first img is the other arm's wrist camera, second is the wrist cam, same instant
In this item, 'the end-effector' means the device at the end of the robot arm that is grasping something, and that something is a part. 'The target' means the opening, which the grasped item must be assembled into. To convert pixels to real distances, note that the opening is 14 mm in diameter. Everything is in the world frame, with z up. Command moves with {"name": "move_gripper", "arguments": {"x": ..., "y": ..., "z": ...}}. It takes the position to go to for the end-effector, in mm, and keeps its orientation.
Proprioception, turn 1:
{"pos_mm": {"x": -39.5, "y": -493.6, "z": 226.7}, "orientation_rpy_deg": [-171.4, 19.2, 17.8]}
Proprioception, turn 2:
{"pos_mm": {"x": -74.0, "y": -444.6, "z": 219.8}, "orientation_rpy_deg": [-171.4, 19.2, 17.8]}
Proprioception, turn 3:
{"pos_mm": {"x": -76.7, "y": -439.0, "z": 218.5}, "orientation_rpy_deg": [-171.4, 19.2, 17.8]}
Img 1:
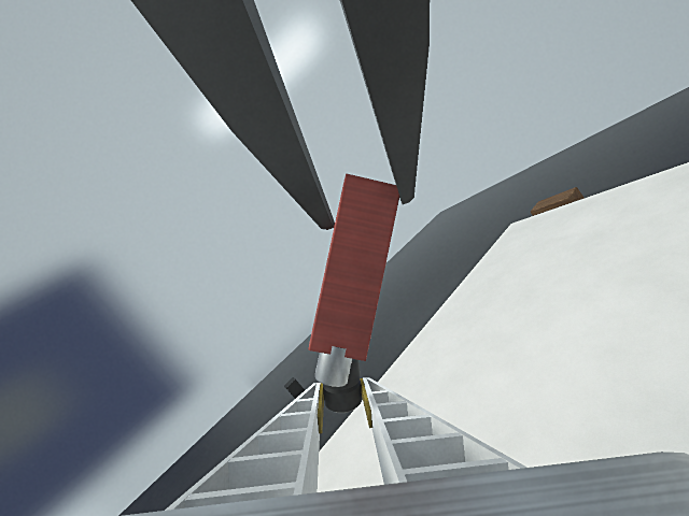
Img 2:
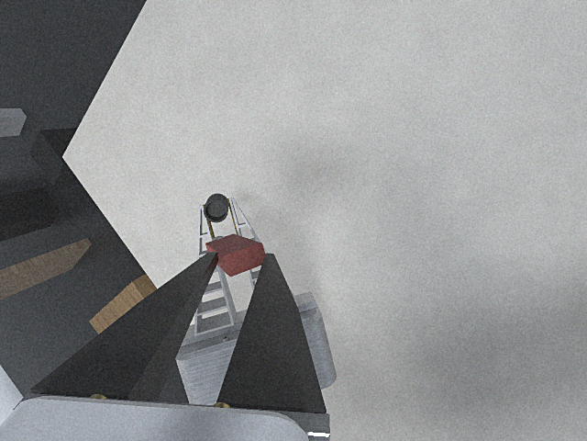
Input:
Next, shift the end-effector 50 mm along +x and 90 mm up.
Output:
{"name": "move_gripper", "arguments": {"x": -26.7, "y": -439.0, "z": 308.5}}
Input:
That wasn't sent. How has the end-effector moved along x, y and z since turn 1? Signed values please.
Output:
{"x": -37.2, "y": 54.6, "z": -8.2}
